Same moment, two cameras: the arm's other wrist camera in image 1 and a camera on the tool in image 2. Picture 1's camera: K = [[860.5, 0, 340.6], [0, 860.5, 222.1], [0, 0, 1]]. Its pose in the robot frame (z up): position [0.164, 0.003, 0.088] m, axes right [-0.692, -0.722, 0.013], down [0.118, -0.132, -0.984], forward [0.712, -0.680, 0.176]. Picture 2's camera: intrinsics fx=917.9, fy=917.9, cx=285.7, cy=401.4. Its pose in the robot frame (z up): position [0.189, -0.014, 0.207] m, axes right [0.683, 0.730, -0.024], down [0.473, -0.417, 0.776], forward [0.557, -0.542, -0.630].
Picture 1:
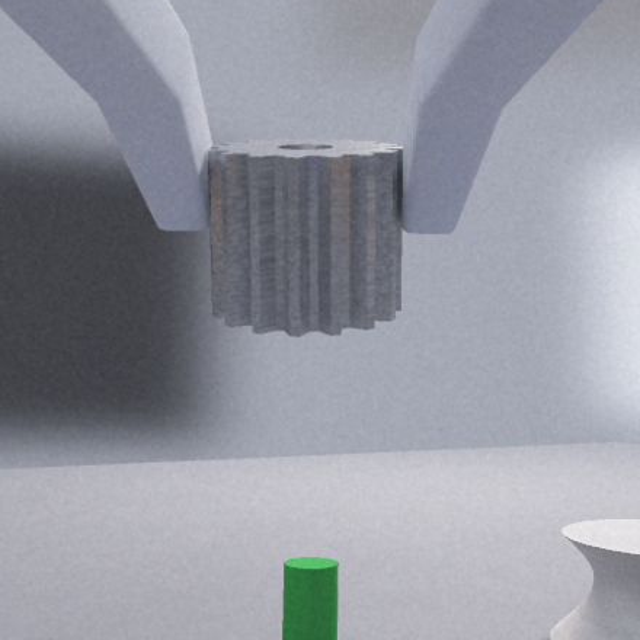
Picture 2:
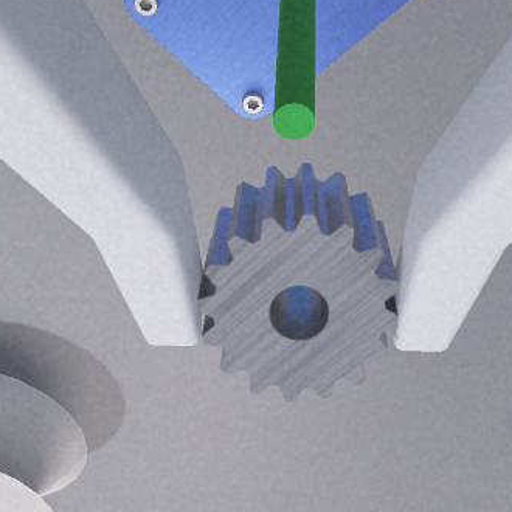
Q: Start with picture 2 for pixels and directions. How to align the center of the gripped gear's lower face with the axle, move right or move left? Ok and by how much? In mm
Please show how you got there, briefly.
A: Leading end at (298,250), axle at (293,122)
Gap along the axis ≈ 35.6 mm
Pushed straight on, it lands at (301,118)
Its miss has a component of 7.2 px right
Scale that way ≈ 5.51 px/mm
Offset = 7.2 / 5.51 = 1.3 mm
Answer: 1.3 mm left
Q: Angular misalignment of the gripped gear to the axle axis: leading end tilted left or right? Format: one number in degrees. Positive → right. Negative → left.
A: -1
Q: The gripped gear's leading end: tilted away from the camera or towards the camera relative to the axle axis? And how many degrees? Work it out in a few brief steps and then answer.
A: If it were straight, the gripped gear would be seen about 42° from end-on
It's seen about 21° from end-on
Its back end leans 42 - 21 = 21° towards the camera, so its leading end points away from the camera
Answer: 21° away
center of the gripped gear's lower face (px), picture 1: (306,307)
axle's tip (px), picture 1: (311,562)
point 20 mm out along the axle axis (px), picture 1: (313,416)
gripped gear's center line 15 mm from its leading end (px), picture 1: (306,206)
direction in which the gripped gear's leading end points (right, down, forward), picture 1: [0.00, 0.98, 0.18]
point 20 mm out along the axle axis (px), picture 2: (291,191)
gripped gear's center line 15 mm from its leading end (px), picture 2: (298,288)
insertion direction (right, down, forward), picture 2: [0.02, -0.78, 0.63]
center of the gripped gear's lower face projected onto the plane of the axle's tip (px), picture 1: (301,563)
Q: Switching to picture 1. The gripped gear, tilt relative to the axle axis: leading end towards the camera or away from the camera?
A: away
